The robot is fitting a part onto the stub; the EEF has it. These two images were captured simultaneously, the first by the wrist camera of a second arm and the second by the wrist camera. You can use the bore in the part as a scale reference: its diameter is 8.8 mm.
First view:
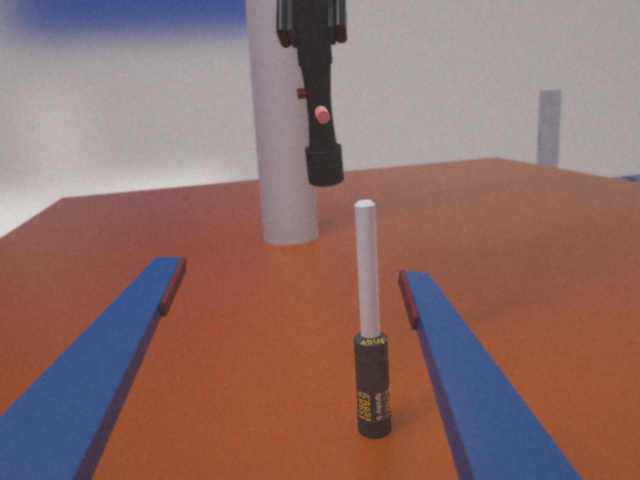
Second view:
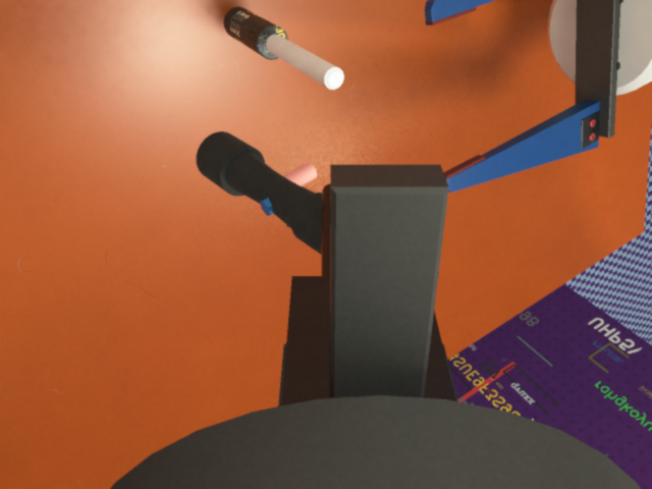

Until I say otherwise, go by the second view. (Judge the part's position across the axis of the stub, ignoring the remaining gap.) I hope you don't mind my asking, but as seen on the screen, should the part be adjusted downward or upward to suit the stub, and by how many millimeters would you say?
Upward, 20.3 mm
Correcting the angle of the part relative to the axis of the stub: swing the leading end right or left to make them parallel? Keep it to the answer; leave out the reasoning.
right
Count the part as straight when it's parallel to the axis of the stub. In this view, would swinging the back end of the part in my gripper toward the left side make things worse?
No
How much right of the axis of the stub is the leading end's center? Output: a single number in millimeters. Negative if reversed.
-48.5
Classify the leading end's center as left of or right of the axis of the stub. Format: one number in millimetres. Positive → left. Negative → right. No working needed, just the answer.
48.5
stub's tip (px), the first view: [364, 201]
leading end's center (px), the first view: [326, 180]
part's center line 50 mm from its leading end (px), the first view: [316, 78]
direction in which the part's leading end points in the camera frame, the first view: [0.09, 0.89, 0.44]
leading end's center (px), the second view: [218, 155]
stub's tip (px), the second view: [335, 79]
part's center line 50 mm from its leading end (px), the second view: [300, 209]
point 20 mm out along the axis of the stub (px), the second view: [362, 94]
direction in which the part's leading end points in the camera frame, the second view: [-0.62, -0.42, 0.66]
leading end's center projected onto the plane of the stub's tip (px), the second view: [216, 153]
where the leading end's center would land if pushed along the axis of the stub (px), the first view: [326, 184]
